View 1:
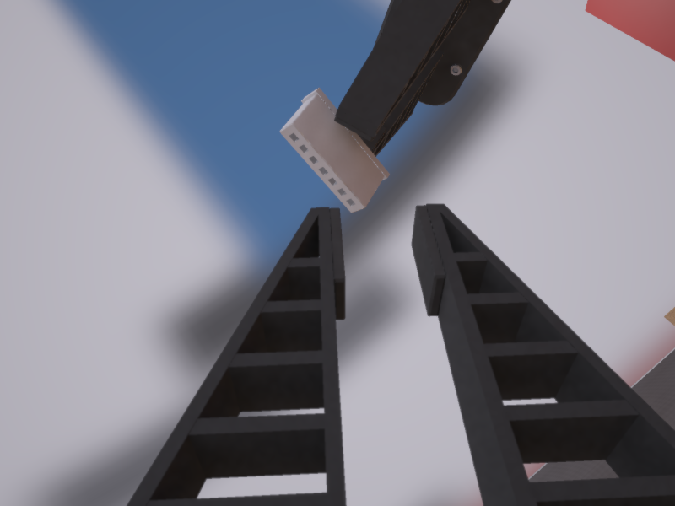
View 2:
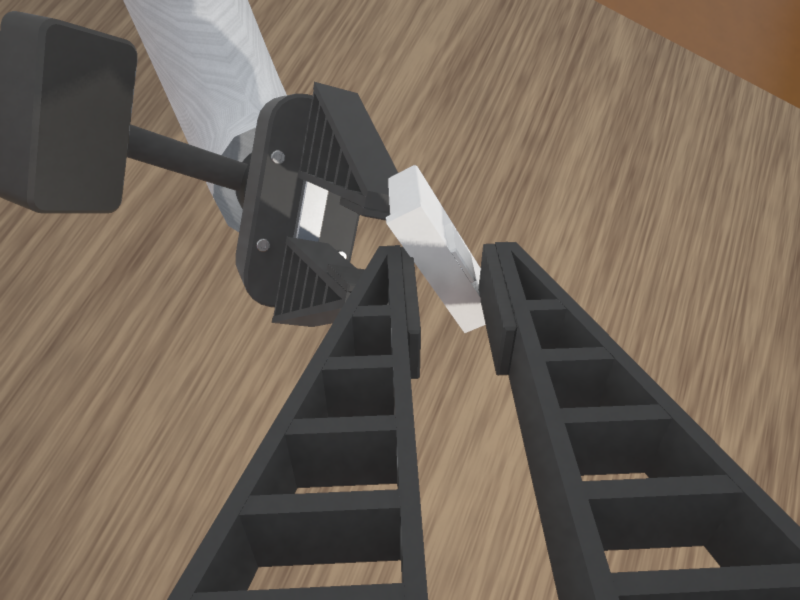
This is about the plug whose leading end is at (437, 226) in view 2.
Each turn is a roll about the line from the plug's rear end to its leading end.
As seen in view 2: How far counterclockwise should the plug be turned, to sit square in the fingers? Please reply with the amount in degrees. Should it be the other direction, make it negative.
-29
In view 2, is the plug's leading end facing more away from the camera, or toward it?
away
